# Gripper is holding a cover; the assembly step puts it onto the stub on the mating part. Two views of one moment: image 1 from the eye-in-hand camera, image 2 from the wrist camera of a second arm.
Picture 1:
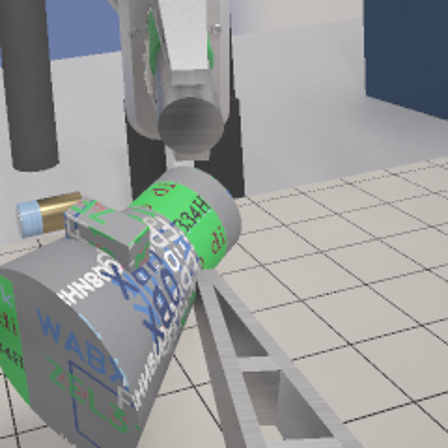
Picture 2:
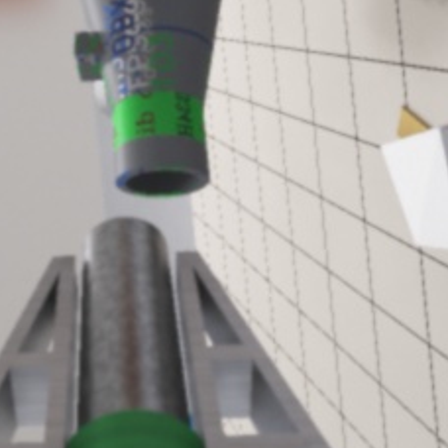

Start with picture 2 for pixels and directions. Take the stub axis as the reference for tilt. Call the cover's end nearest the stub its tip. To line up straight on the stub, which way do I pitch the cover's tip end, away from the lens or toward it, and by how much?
Toward the lens, 35°
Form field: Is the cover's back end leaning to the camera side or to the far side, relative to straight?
The back end leans 35° to the camera side.
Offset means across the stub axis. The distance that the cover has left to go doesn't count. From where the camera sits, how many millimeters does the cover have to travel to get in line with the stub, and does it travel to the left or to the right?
9.0 mm, to the left
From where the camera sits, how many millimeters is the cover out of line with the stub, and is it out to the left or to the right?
9.0 mm, to the right
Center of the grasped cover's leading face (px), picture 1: [198, 207]
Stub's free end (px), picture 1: [190, 126]
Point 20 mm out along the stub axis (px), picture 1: [196, 171]
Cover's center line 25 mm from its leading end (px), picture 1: [135, 274]
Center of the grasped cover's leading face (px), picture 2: [162, 183]
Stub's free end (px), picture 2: [125, 251]
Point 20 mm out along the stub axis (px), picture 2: [122, 186]
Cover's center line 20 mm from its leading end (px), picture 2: [157, 101]
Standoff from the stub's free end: 21.0 mm
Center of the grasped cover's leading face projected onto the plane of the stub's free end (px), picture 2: [171, 250]
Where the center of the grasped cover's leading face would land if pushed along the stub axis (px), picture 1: [192, 156]
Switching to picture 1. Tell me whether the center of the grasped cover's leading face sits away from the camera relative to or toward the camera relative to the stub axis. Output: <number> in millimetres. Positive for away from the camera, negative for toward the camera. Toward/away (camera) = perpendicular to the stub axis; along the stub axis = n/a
9.0
